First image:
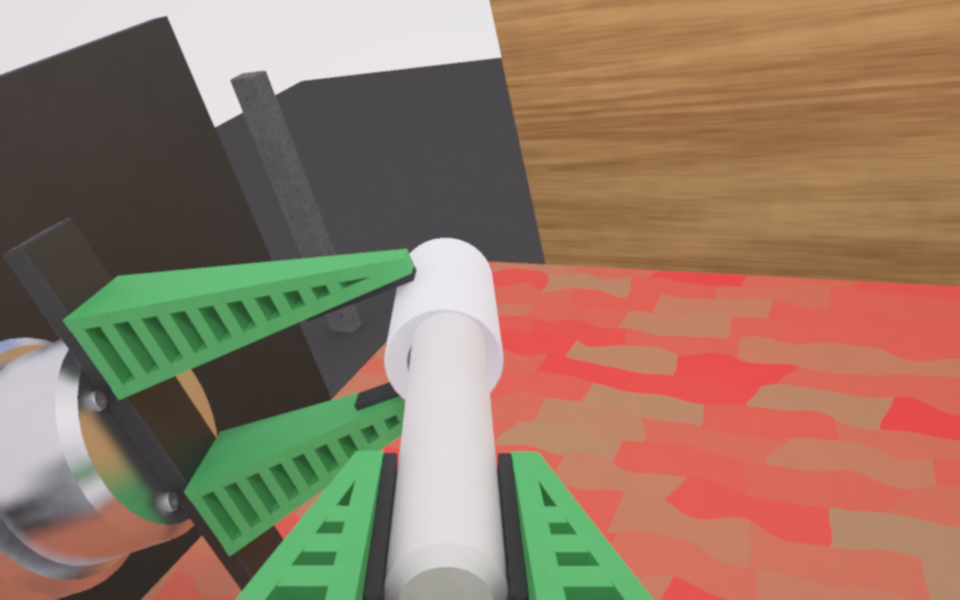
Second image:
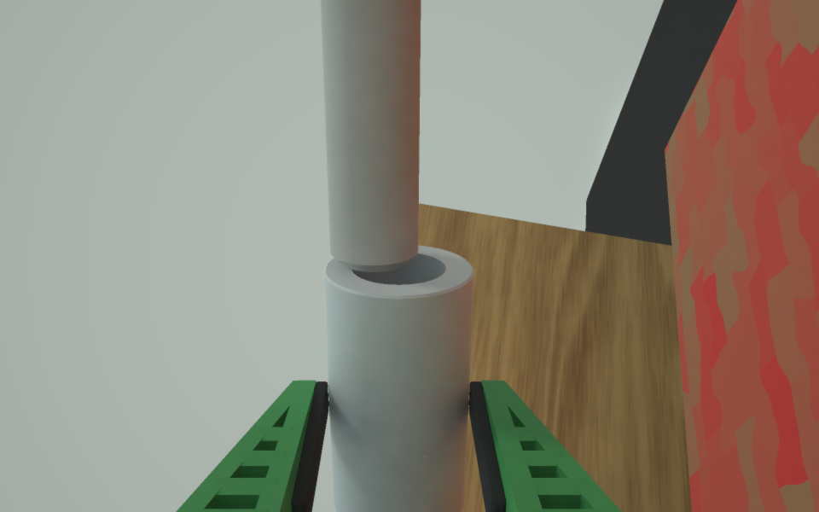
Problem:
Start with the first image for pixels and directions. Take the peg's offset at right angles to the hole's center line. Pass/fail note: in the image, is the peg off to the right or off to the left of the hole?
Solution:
Off to the right
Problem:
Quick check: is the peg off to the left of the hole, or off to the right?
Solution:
It's off to the right.
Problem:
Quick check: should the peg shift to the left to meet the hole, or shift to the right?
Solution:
It should shift to the left.
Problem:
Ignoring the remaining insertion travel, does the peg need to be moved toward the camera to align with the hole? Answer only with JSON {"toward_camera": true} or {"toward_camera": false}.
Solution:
{"toward_camera": false}
